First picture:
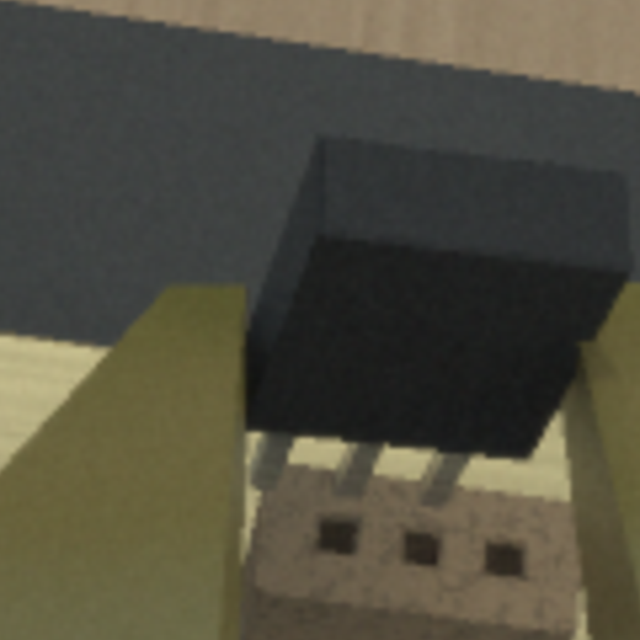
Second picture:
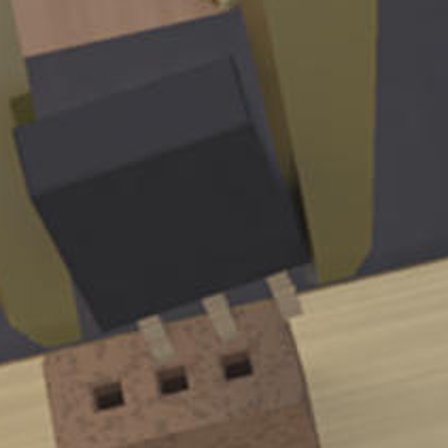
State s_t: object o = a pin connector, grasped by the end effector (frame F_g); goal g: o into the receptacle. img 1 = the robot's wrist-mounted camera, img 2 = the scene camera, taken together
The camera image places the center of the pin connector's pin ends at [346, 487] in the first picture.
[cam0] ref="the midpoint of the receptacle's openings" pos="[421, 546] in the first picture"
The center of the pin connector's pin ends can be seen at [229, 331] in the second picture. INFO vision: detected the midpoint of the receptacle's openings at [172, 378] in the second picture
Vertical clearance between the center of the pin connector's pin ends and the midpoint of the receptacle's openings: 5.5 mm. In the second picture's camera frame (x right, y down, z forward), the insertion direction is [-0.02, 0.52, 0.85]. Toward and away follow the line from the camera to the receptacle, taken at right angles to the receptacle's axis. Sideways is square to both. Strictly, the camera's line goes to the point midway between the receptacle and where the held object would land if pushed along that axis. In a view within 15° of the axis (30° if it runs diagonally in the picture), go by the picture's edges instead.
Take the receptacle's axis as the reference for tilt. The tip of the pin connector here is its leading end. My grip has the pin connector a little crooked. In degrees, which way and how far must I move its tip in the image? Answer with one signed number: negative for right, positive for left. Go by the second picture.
3°
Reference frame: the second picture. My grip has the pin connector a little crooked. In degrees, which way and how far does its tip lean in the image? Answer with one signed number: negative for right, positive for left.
-3°
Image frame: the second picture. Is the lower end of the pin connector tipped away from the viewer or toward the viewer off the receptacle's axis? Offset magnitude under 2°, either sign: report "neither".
toward
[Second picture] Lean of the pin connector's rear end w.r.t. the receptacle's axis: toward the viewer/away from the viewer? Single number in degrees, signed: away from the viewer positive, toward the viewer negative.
4
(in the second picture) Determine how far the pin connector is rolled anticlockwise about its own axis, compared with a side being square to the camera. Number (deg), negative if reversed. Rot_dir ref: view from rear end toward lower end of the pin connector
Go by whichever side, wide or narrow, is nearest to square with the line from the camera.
-8
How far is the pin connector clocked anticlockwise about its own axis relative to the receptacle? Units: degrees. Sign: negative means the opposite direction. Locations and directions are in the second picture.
4
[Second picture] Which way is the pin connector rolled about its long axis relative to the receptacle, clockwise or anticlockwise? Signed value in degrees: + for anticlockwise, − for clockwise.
4
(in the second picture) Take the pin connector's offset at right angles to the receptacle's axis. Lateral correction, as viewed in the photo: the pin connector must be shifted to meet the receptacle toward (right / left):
Left
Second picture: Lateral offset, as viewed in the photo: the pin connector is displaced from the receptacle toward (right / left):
Right
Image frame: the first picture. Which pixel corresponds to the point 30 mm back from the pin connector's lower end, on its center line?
[471, 211]
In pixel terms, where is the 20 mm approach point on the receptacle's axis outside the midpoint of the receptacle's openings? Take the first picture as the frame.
[482, 360]
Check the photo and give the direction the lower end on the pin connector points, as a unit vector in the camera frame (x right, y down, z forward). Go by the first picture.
[-0.21, 0.51, 0.84]
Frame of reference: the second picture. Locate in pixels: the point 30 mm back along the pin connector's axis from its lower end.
[134, 131]
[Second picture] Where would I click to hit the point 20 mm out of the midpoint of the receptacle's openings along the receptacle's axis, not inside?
[129, 263]
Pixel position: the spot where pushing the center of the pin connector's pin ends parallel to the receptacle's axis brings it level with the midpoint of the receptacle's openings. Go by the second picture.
[239, 361]
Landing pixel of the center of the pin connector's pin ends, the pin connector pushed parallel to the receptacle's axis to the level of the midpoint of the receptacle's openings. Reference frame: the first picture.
[333, 535]
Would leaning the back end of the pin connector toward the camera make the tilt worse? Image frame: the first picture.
Yes
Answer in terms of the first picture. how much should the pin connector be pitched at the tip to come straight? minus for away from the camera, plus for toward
+2°
